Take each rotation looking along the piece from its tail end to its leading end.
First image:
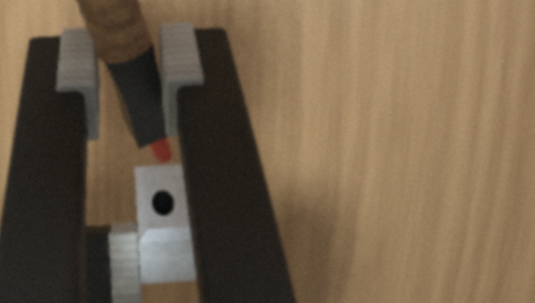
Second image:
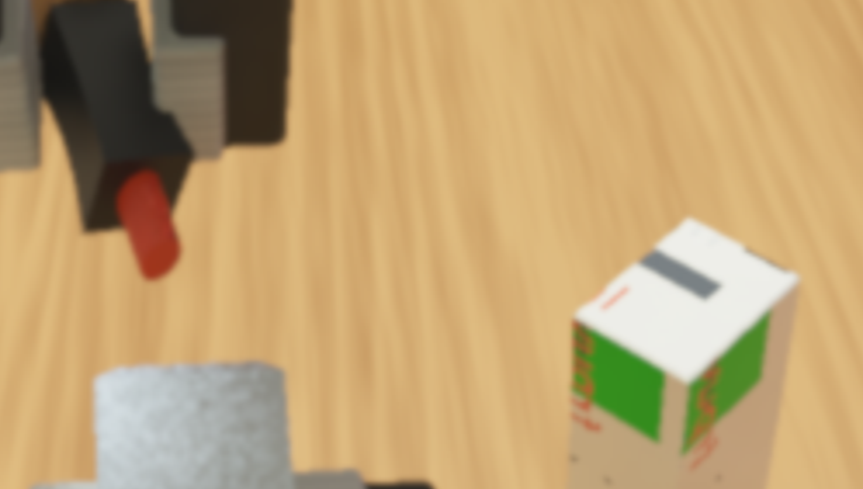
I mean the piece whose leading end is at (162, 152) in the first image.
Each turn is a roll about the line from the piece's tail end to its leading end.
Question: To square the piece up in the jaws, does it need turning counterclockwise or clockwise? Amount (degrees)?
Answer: Clockwise, 15.1°
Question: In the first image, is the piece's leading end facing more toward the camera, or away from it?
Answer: Away
